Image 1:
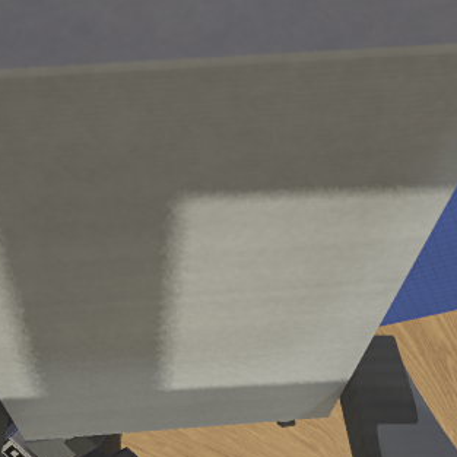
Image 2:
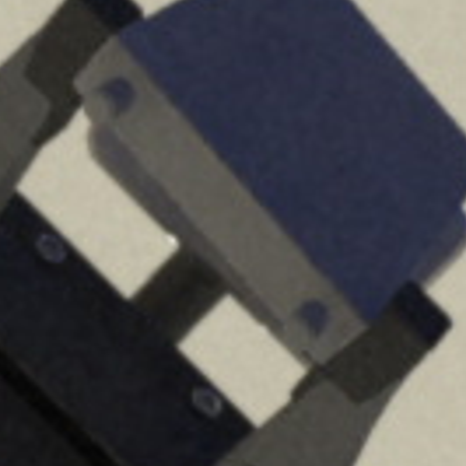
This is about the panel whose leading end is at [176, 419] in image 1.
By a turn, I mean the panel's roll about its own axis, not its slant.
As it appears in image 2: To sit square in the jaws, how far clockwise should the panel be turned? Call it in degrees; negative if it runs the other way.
-4
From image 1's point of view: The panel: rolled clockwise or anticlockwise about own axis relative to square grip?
Anticlockwise
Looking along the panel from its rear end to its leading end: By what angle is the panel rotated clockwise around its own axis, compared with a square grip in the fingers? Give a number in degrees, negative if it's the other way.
-4
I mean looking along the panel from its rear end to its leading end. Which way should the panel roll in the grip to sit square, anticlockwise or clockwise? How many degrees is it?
Clockwise, 4 degrees
